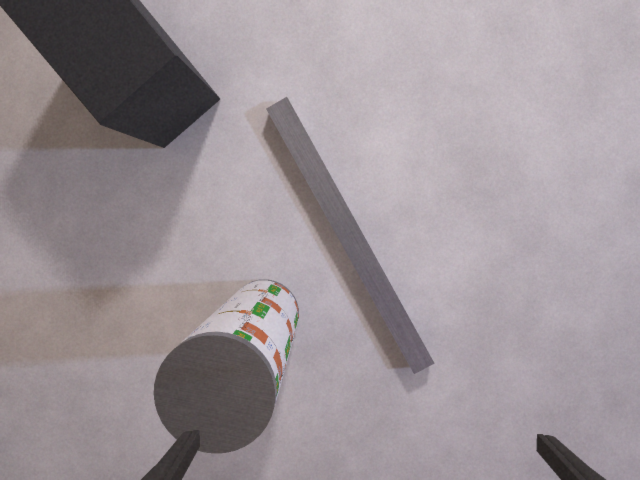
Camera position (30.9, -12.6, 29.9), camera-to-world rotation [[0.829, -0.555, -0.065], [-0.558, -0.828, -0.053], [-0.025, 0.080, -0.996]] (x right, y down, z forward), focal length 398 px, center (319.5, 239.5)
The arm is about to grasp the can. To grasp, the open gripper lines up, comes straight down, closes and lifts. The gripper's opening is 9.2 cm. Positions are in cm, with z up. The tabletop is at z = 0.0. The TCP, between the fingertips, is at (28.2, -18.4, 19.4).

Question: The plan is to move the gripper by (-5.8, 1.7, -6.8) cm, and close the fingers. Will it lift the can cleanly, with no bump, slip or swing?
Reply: Yes
